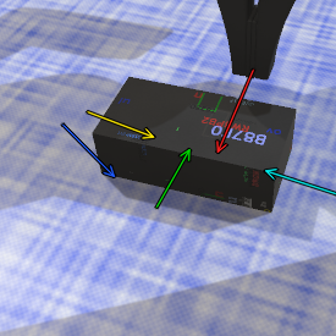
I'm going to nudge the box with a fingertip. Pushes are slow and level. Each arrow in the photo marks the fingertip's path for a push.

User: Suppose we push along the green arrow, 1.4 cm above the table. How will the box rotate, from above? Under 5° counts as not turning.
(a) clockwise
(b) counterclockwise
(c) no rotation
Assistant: c
